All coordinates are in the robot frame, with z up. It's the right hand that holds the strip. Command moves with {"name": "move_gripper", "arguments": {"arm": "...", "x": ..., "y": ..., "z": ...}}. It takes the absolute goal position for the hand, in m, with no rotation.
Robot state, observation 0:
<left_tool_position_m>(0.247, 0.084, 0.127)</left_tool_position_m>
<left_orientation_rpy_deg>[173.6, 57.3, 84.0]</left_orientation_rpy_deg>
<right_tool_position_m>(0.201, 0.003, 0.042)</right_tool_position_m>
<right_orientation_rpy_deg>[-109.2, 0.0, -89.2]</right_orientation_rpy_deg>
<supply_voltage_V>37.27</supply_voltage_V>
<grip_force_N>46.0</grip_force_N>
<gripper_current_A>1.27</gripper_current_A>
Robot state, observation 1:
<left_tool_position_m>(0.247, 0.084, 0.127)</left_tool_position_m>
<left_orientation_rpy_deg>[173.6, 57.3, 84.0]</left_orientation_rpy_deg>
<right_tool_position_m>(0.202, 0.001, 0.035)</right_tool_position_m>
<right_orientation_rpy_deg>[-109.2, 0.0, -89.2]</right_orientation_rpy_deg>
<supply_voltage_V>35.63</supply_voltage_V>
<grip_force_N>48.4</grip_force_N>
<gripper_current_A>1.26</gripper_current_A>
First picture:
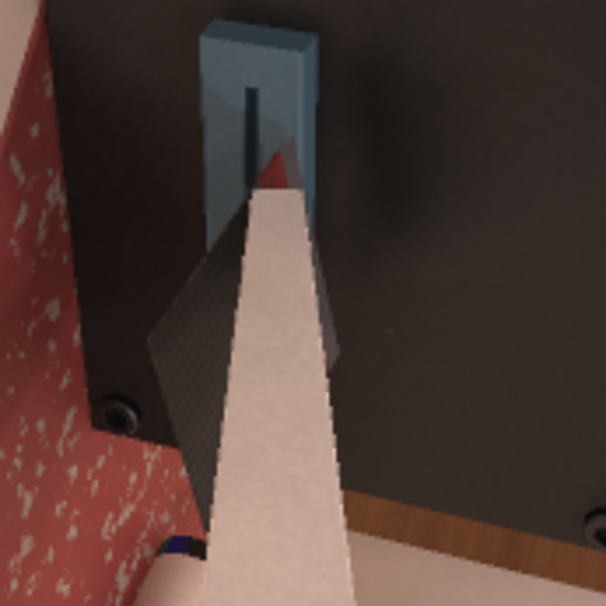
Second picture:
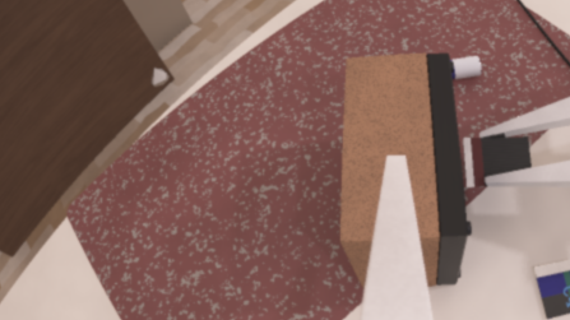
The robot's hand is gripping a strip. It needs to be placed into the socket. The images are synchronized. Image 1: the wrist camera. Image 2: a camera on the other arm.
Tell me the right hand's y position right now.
0.001 m
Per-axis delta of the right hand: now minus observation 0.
(0.001, -0.002, -0.007)
